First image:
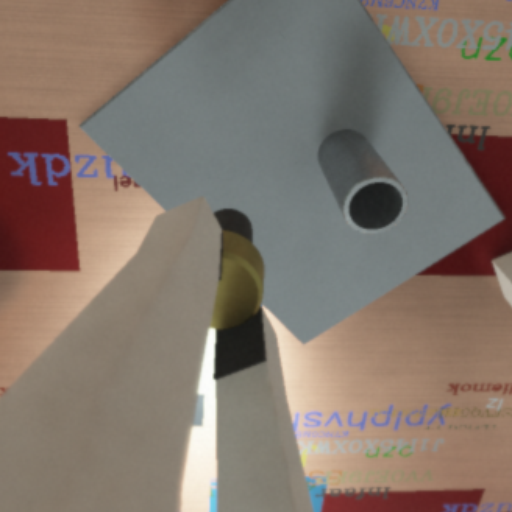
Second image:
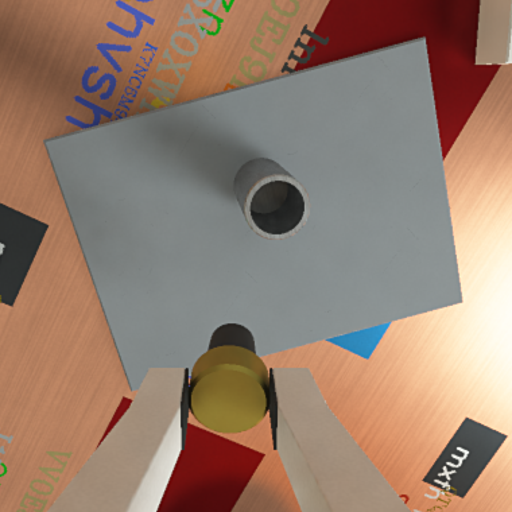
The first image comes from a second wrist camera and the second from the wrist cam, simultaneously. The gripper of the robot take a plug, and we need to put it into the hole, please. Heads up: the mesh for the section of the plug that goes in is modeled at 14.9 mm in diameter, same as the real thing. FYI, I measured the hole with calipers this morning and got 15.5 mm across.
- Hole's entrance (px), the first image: [375, 206]
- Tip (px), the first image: [229, 229]
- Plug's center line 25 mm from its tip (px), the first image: [218, 282]
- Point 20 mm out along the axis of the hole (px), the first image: [400, 247]
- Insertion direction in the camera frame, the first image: [-0.07, -0.40, 0.92]
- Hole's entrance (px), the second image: [277, 207]
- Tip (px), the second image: [232, 342]
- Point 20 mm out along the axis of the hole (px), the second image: [289, 224]
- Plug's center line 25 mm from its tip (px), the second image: [229, 392]
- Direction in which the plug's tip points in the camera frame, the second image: [0.04, -0.37, 0.93]
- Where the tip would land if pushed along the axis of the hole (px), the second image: [231, 338]
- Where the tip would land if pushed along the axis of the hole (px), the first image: [228, 224]
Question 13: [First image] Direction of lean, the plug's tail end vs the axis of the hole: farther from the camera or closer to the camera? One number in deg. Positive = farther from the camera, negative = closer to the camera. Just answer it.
-6
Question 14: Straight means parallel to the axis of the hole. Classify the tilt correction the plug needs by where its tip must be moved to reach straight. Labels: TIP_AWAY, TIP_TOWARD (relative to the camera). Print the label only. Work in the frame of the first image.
TIP_TOWARD
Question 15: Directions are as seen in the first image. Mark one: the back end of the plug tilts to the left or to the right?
left
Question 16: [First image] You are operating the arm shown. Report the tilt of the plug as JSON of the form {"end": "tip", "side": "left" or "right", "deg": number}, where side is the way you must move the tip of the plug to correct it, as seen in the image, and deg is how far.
{"end": "tip", "side": "left", "deg": 6}
